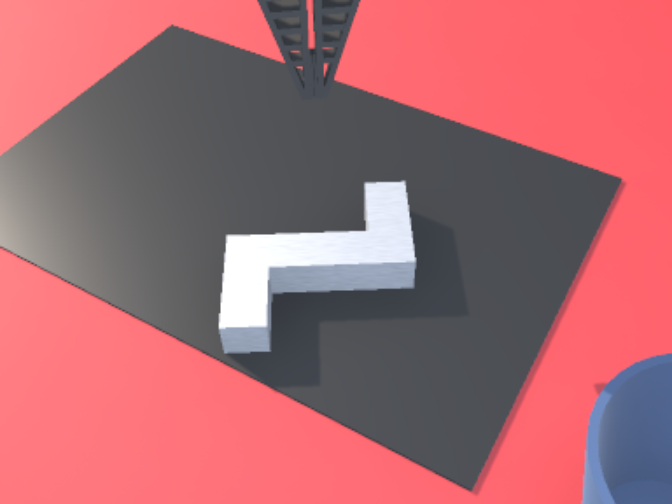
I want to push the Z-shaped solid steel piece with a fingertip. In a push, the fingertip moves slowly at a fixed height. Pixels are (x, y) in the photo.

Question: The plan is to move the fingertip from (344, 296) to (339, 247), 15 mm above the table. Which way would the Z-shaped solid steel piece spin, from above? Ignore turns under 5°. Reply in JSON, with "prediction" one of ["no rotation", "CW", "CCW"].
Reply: {"prediction": "CCW"}
